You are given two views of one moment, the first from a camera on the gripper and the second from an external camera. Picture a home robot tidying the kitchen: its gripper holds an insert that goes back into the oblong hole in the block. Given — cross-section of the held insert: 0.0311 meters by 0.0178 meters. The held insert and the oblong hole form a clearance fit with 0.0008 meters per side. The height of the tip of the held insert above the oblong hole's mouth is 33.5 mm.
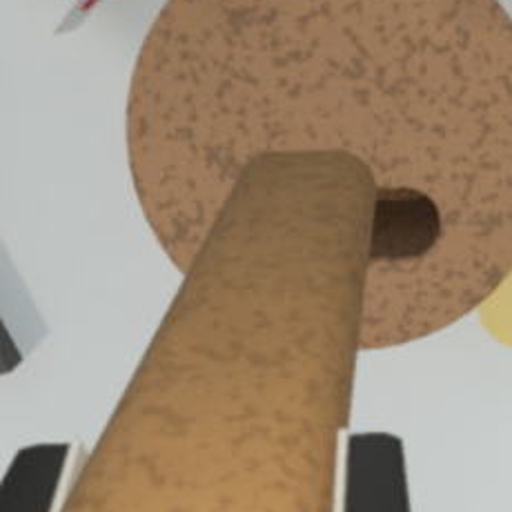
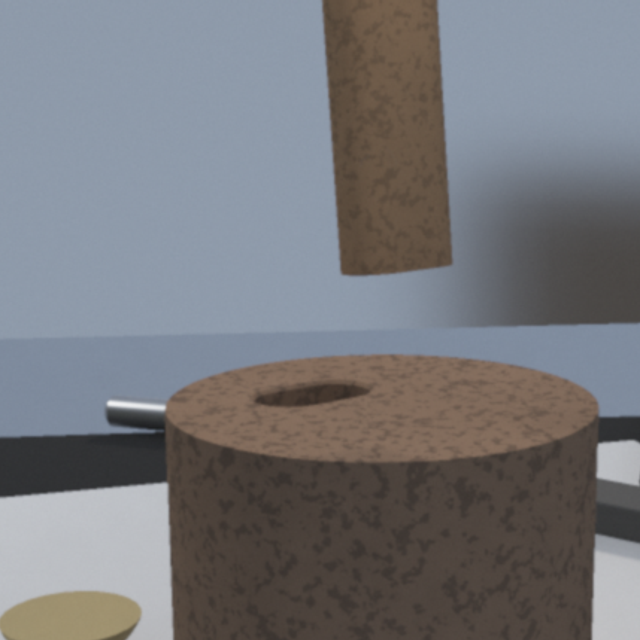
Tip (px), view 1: (307, 189)
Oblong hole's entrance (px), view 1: (379, 225)
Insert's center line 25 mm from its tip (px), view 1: (294, 231)
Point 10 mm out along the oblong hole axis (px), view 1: (378, 235)
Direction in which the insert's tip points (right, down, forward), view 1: [-0.03, -0.50, 0.86]
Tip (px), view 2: (397, 269)
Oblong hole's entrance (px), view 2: (312, 392)
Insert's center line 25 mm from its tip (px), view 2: (391, 169)
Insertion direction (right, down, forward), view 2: [0.00, 0.98, 0.22]
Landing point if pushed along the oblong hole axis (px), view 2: (397, 397)
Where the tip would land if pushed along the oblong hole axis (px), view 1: (322, 158)
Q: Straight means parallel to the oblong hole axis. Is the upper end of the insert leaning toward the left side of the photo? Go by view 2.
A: Yes
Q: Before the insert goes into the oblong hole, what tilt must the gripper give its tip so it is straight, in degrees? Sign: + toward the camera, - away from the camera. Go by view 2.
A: -4°
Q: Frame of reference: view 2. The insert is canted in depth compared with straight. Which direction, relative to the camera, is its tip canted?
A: Toward the camera
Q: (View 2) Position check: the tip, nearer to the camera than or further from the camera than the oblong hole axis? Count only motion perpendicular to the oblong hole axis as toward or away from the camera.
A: Nearer
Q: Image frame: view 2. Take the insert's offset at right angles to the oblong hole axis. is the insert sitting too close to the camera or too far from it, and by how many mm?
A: too close to the camera, 6 mm
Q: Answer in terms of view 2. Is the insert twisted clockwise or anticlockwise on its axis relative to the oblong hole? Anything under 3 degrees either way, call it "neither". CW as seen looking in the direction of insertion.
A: neither
